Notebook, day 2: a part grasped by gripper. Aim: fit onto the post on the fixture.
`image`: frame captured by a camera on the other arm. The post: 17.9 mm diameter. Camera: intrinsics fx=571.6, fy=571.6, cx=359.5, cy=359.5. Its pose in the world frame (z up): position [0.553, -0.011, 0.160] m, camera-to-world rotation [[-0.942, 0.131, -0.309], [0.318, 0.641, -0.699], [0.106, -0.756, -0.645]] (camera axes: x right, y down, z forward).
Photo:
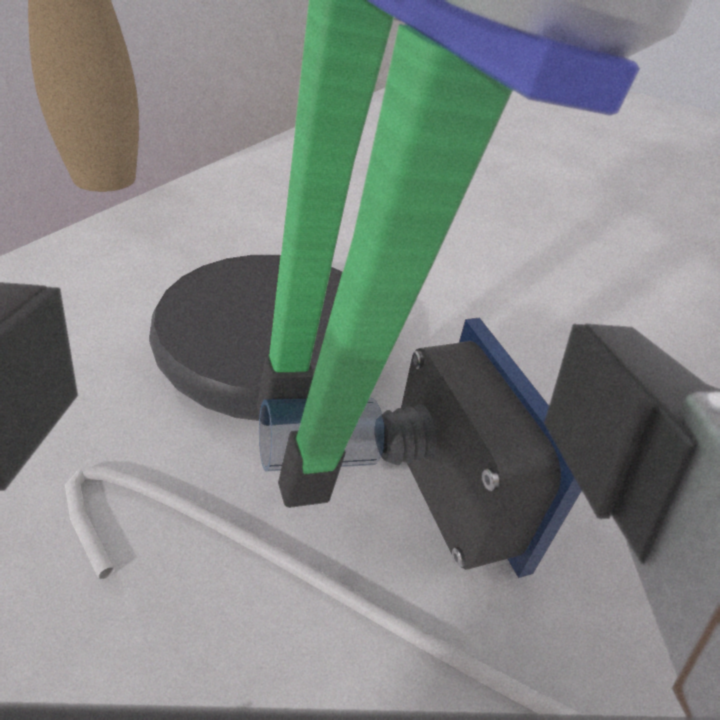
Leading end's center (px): (372, 431)
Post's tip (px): (382, 439)
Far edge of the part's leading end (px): (361, 433)
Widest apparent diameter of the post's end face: 44 px
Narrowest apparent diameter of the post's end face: 14 px
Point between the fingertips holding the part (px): (291, 450)
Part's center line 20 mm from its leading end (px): (310, 433)
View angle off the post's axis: 71.1 degrees
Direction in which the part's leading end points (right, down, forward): [0.94, 0.01, 0.34]
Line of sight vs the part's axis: 69.0 degrees
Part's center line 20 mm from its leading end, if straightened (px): (310, 442)
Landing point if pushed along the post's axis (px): (381, 429)
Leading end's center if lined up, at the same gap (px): (373, 441)
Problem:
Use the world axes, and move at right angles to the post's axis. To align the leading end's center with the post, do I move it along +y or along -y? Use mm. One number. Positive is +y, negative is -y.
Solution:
1.9
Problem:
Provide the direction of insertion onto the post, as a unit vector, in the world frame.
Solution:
[-1.00, 0.00, 0.00]
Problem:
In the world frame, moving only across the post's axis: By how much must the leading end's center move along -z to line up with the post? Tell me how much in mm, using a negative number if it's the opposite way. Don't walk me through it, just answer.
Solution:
2.6
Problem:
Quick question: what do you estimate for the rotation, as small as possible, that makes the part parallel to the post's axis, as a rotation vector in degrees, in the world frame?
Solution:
[0, 7, 4]
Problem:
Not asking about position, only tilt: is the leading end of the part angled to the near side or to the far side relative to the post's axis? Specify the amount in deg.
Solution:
3.2 degrees to the far side
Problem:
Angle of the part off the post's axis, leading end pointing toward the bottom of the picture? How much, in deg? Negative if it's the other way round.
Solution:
7.4
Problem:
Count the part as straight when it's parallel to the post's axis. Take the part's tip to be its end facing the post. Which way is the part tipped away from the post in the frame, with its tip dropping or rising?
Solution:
dropping
